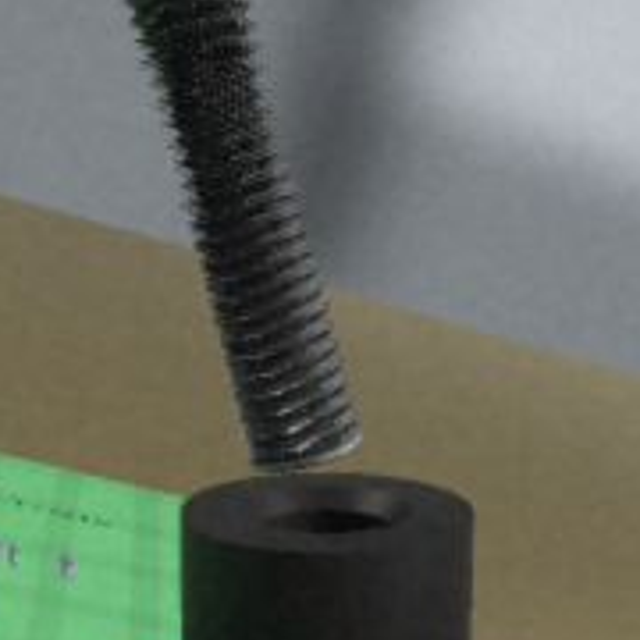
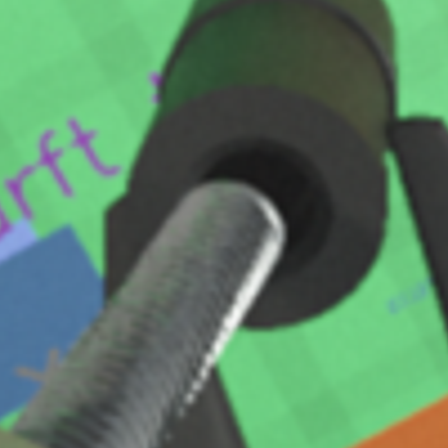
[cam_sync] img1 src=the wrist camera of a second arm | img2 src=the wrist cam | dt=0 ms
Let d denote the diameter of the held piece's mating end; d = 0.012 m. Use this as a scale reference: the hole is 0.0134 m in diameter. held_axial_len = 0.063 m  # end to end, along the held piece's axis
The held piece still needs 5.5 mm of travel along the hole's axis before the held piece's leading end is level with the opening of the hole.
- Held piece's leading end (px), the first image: (306, 453)
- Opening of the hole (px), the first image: (326, 507)
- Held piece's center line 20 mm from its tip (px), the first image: (255, 258)
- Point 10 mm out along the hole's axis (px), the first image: (326, 409)
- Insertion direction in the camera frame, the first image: [0.00, 0.98, 0.18]
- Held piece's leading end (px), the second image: (231, 228)
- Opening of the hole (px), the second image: (254, 211)
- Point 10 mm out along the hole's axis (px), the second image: (247, 243)
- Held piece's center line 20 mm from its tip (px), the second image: (169, 318)
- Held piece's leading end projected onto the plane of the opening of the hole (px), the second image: (235, 210)
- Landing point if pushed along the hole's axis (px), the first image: (306, 506)
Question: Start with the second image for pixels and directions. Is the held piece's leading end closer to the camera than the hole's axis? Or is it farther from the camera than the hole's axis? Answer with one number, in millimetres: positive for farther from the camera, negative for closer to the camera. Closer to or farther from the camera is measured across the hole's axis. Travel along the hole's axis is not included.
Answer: 0.5
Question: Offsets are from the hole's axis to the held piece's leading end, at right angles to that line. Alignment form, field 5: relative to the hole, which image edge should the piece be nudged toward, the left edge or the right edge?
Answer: Right edge
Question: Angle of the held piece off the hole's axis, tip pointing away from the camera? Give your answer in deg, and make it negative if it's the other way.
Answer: -9
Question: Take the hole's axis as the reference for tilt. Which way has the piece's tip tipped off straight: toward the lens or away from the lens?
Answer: Toward the lens, by 9°.
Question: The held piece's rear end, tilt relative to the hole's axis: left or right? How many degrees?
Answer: 11° left
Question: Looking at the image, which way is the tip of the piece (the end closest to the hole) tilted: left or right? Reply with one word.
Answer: right
